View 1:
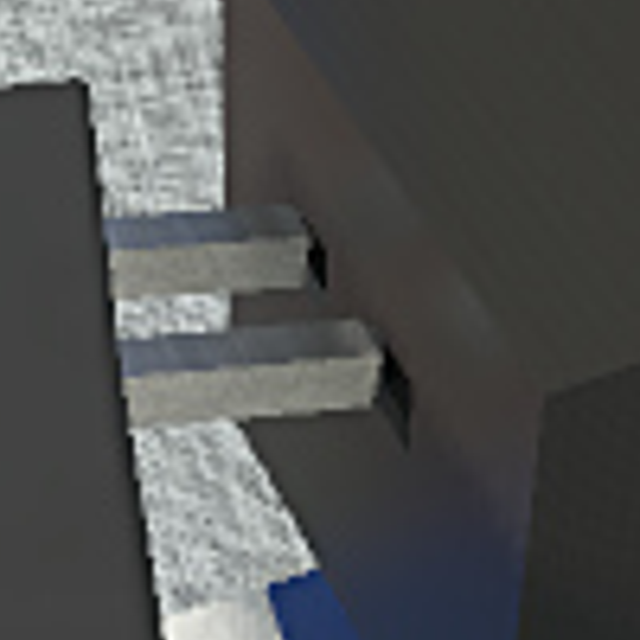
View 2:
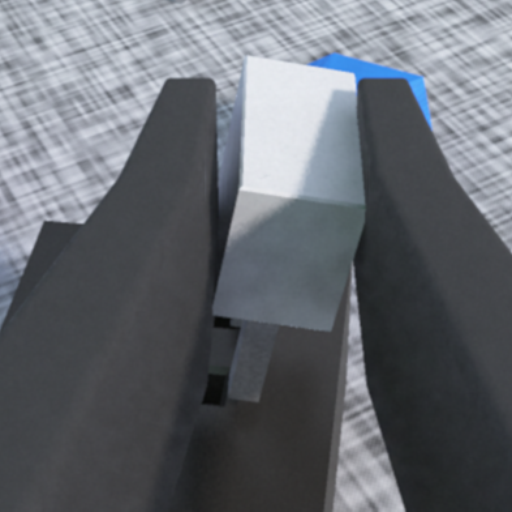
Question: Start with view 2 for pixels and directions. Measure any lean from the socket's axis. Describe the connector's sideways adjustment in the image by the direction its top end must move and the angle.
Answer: Left, 12°
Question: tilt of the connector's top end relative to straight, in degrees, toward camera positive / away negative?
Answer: -4°
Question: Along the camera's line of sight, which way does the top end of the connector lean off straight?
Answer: Away from the camera
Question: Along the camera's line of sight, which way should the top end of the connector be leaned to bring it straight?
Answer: Toward the camera
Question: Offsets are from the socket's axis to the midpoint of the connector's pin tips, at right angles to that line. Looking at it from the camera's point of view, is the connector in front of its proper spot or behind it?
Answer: front
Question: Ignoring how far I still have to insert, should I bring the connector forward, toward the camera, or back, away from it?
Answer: I should bring it back.
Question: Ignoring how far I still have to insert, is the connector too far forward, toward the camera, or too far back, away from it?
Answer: It's too far forward.
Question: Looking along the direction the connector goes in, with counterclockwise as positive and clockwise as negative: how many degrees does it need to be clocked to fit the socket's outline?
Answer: -7°
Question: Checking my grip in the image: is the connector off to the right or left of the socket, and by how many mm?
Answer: Right, 3.9 mm
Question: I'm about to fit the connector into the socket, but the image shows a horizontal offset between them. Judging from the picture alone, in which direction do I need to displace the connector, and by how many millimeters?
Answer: Left, 3.9 mm.
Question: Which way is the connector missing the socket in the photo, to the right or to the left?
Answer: It's missing it to the right.
